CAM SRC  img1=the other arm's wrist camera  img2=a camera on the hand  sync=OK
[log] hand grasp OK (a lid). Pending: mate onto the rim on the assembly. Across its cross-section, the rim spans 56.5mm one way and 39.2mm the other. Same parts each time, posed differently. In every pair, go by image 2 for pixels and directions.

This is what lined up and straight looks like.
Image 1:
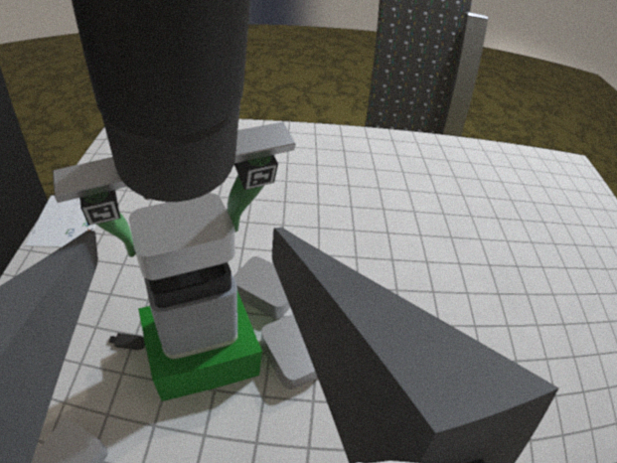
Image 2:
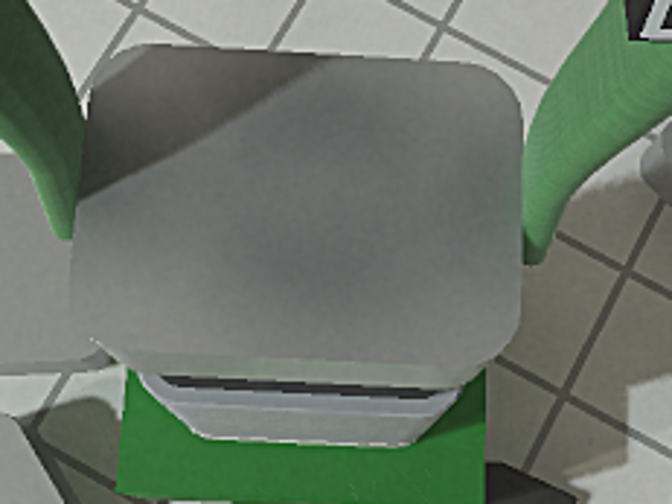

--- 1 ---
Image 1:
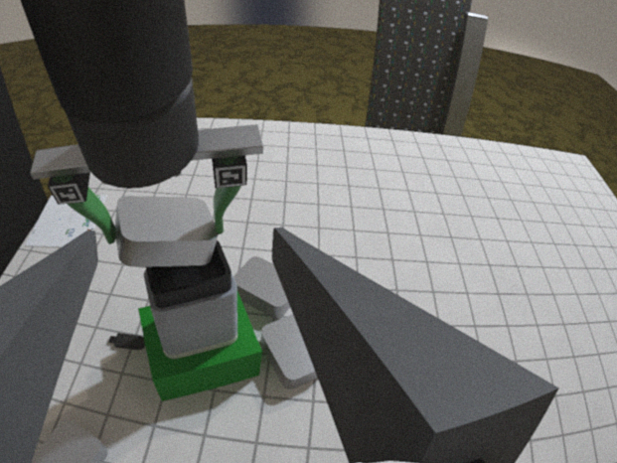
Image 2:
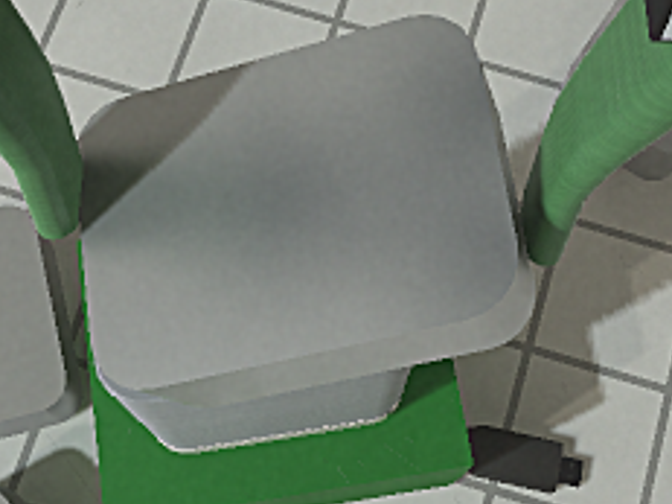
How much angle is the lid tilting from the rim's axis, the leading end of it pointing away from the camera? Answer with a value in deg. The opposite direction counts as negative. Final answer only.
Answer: 0.7

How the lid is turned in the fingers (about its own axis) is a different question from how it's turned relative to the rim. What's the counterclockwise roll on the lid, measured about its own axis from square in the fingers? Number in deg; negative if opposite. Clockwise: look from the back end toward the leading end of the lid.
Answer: 12.1

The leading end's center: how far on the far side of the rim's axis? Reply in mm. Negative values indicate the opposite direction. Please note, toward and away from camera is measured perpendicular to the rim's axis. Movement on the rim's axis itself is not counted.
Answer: -8.5

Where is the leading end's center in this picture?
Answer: (326, 243)

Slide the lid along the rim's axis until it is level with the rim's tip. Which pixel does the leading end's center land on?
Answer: (326, 277)

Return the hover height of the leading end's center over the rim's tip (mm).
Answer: 18.9 mm

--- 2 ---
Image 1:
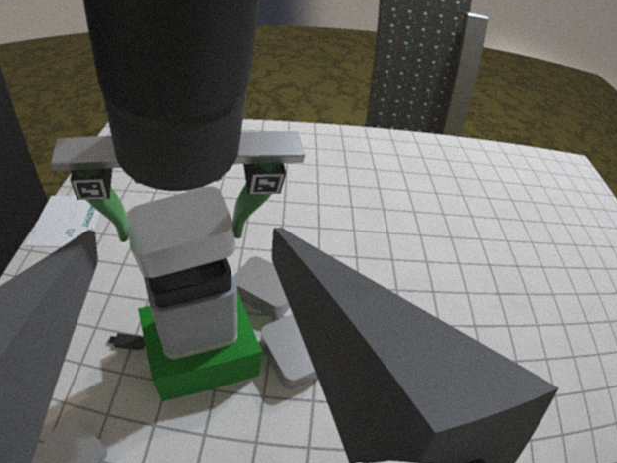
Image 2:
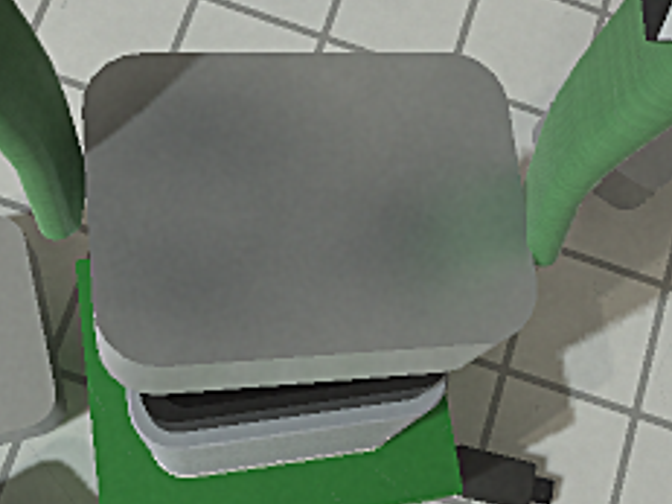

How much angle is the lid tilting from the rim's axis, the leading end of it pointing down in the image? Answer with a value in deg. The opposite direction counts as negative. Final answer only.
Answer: 1.1

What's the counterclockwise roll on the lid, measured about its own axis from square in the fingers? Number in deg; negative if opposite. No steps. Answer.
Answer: 9.2

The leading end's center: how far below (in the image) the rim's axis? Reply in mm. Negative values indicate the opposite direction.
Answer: -2.7

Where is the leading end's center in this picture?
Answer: (291, 245)

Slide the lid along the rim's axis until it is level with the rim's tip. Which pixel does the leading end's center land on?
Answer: (283, 285)

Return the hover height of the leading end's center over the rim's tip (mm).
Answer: 26.0 mm

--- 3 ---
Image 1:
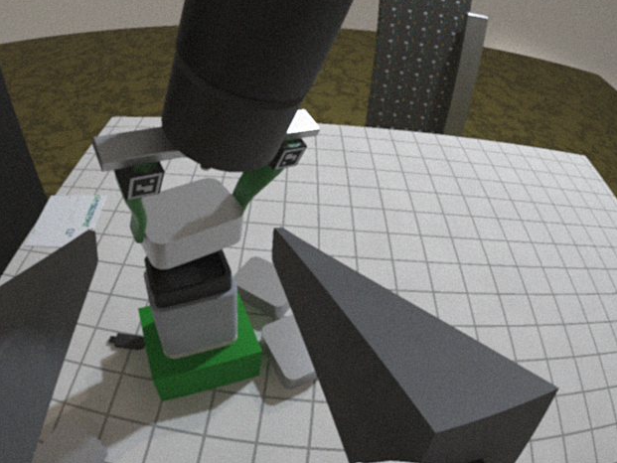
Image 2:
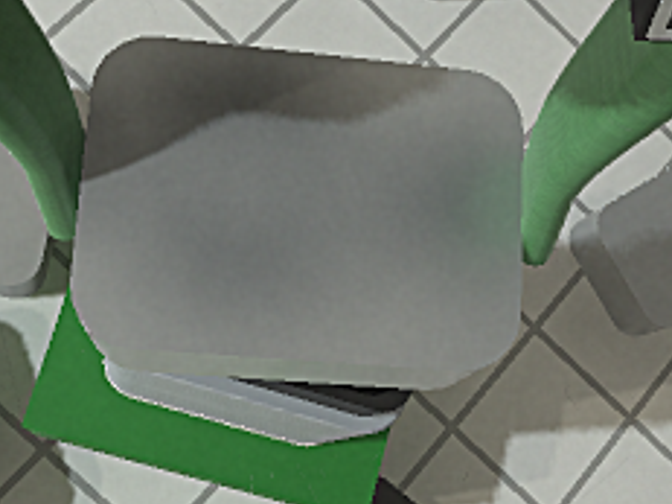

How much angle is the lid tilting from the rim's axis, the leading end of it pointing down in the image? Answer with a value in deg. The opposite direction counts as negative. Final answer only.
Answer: 2.0

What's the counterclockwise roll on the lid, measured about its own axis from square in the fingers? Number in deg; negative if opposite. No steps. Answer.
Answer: 0.0

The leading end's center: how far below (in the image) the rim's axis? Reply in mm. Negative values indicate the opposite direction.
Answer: 0.0

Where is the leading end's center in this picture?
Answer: (294, 242)

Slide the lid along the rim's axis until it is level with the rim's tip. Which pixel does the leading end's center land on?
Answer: (268, 276)

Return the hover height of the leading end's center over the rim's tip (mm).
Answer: 29.3 mm
